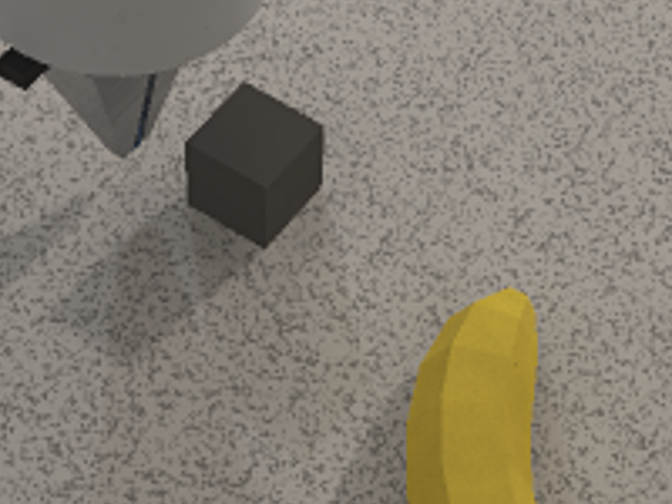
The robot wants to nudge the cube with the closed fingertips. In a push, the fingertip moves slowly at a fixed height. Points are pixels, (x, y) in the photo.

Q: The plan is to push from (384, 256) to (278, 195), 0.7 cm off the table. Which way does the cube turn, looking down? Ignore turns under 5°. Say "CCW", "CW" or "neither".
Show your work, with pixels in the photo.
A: In the photo, it goes mostly left.
The center of mass is at (254, 165). Projected to the push's height, it's at (254, 181).
The push's line passes through the center of mass.
Pushing left, through the center of mass, slides it with almost no turn.
Answer: neither
